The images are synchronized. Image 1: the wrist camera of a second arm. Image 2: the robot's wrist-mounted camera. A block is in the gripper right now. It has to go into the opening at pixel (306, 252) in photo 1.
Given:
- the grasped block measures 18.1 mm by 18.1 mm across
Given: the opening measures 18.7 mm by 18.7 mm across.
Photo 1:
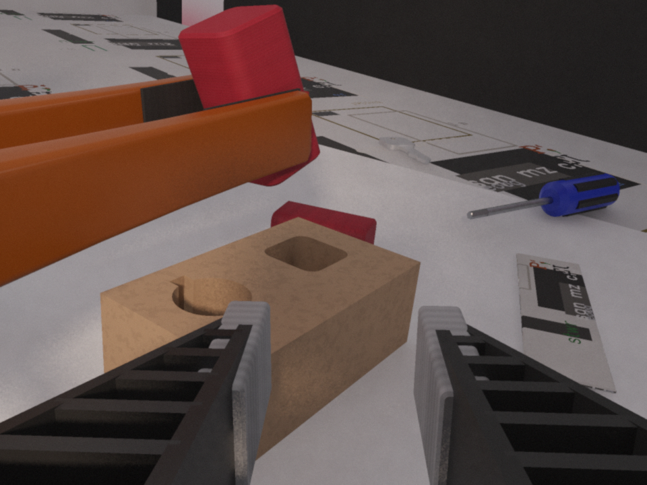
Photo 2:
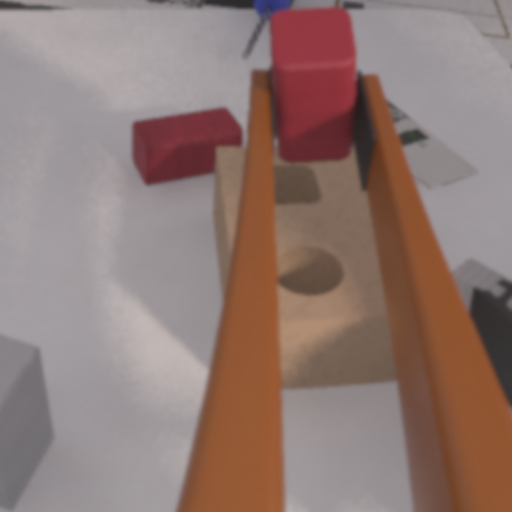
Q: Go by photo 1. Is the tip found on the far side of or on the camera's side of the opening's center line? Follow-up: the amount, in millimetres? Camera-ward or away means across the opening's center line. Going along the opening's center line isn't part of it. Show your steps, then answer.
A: Photo 1: tip at [274, 165], opening at [306, 252]
Photo 2: tip at [313, 134], opening at [286, 184]
Let g be the gap along the axis, d the offset away from photo 1's camera, and s the offset to the right in photo 1
s ≈ -9.9 mm
In photo 1 it looks 19.8 mm out along the axis: 0.91 g + 0.41 d + 0.01 s = 19.8
In photo 2 it looks 5.3 mm across the axis (right is positive): -0.77 d + 0.64 s = 5.3
Solving: g = 28.7 mm, d = -15.1 mm
So: camera's side, 15.1 mm
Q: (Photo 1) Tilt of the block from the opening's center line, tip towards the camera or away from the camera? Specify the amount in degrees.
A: away, 9°
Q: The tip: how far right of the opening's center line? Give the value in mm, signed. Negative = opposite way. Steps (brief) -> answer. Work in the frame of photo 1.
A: Tip at [274, 165], opening at [306, 252]
Gap along the axis ≈ 28.8 mm
Pushed straight in, it lands at [267, 274]
Its miss has a component of 37.3 px left
Scale that way ≈ 3.76 px/mm
Offset = 37.3 / 3.76 = 9.9 mm
So: -9.9
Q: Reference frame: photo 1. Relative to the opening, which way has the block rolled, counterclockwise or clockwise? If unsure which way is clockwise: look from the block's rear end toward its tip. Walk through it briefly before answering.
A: Across its tip, its midline runs from [249, 182] to [298, 149]
Matched to the opening, that would run from [252, 183] to [295, 149]
So it's rolled about 6° clockwise
So: clockwise
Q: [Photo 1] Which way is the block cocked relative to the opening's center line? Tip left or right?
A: right
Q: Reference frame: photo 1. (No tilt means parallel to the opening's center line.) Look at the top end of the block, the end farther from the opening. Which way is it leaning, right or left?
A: Left
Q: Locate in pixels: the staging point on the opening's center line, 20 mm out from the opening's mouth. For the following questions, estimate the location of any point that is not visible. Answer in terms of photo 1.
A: [313, 184]
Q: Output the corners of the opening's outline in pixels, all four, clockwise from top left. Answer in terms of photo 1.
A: [258, 251], [300, 233], [353, 253], [312, 274]
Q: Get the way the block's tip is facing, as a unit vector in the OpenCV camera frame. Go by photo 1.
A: [0.24, 0.82, 0.52]
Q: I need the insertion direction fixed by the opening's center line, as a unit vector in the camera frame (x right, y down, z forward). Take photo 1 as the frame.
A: [-0.10, 0.91, 0.40]
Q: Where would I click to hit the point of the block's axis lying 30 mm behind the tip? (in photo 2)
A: [312, 50]
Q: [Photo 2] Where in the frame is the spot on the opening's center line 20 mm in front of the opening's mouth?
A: [293, 125]
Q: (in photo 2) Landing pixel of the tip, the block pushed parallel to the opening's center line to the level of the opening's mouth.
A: [300, 224]
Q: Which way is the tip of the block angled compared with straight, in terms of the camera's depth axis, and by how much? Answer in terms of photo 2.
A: Away from the camera, 21°
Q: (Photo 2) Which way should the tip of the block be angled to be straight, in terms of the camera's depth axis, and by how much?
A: Toward the camera, 21°
